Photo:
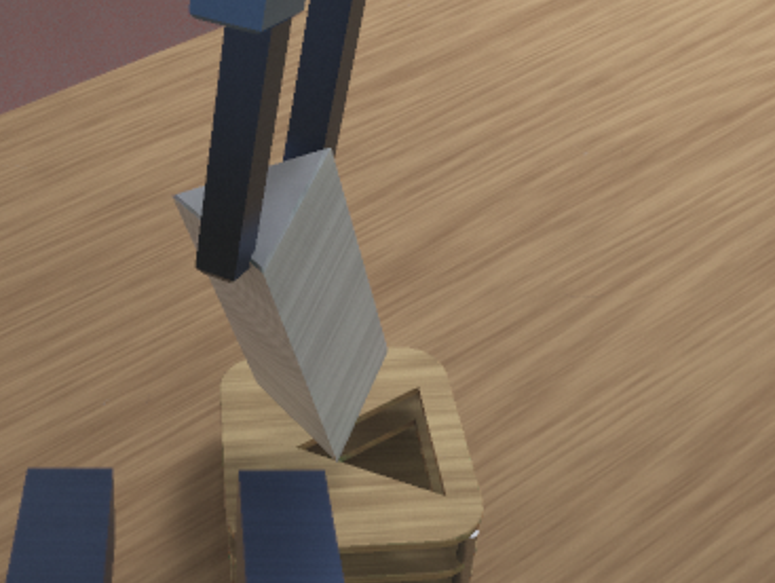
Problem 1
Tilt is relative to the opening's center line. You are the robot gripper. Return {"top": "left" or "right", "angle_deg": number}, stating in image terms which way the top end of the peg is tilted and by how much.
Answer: {"top": "left", "angle_deg": 12.5}
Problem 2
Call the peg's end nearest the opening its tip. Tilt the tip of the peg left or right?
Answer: Left
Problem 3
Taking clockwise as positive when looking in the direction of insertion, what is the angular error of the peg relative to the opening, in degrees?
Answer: 29.6°
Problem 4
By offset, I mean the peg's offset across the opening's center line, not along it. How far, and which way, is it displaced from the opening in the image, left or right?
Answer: 18 mm left
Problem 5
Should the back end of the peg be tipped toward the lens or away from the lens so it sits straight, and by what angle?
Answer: Away from the lens, 11.8°
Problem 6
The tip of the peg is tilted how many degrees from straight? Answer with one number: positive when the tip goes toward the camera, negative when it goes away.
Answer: -11.8°
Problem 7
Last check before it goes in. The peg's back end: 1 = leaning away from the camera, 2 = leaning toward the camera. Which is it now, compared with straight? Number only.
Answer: 2
